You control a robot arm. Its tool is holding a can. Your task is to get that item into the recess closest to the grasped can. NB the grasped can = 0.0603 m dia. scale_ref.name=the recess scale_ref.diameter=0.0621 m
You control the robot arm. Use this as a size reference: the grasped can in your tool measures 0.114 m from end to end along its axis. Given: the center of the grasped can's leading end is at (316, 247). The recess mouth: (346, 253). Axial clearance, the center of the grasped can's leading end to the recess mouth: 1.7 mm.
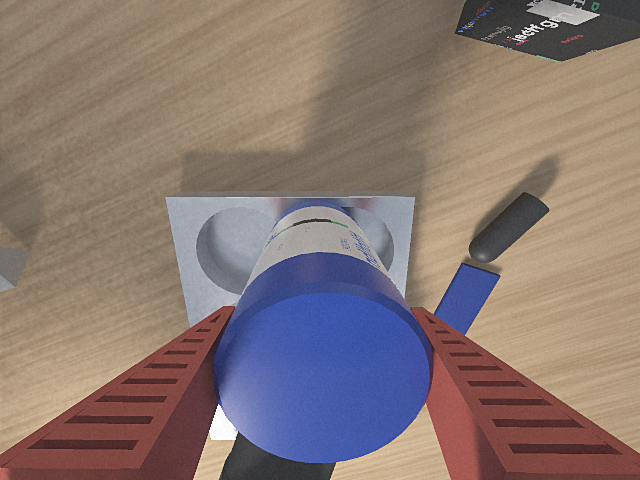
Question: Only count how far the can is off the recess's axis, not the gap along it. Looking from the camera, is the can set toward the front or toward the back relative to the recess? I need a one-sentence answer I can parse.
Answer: It is set toward the front.
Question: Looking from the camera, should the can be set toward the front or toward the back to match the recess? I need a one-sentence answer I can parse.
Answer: It should be set toward the back.
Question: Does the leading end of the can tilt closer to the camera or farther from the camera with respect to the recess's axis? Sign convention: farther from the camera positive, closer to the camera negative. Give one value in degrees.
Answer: 2.1
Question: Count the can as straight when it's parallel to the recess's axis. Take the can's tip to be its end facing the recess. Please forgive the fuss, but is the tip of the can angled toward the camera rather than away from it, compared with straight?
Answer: No
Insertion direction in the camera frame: [0.01, -0.34, 0.94]
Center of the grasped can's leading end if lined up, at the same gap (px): (346, 254)
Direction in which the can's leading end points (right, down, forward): [-0.03, -0.30, 0.95]
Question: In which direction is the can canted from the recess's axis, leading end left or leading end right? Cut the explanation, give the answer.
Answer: Left
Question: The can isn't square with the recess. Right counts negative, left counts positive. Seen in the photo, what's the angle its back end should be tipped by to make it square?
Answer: 2.5°
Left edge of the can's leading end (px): (272, 251)
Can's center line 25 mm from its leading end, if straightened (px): (315, 264)
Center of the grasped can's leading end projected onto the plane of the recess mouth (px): (316, 246)
